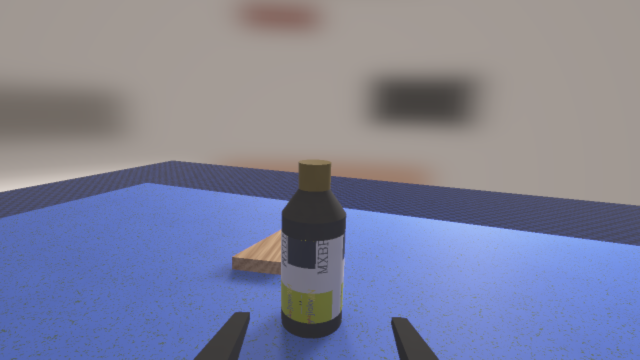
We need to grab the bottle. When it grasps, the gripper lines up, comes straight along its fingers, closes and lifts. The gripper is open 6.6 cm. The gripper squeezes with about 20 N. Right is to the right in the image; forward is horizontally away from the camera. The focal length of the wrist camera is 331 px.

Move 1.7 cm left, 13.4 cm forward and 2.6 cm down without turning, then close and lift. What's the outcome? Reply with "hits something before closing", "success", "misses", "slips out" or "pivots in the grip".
hits something before closing

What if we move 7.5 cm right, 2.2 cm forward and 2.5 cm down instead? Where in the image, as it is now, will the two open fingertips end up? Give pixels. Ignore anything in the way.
(395, 333) and (516, 337)

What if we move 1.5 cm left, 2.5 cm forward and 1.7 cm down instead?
(233, 314) and (352, 318)

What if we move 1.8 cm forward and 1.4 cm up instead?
(256, 268) and (385, 273)

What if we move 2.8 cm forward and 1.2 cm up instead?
(260, 264) and (381, 268)

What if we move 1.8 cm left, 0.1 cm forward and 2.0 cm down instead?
(213, 349) and (349, 353)

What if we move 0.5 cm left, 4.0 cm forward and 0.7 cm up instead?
(255, 261) and (368, 265)
